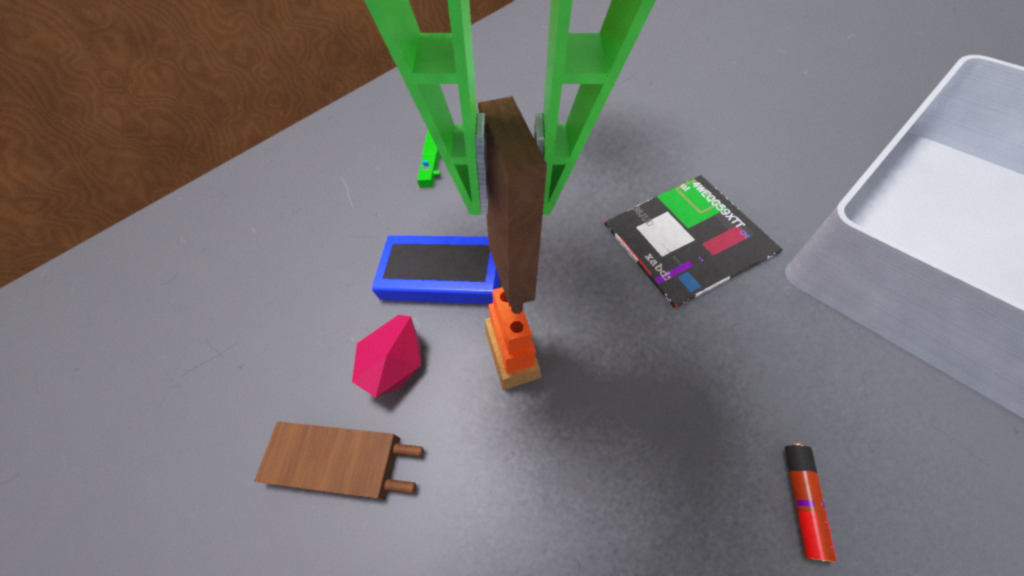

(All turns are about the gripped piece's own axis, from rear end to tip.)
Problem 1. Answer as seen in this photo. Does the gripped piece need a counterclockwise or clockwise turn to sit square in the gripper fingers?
Clockwise
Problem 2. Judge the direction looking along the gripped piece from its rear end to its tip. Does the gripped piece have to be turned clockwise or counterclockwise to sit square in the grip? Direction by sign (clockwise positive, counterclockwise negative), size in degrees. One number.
17
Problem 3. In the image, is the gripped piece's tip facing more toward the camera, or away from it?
Away
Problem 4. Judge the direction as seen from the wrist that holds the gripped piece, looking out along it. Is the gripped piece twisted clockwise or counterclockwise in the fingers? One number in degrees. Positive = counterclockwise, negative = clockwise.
17
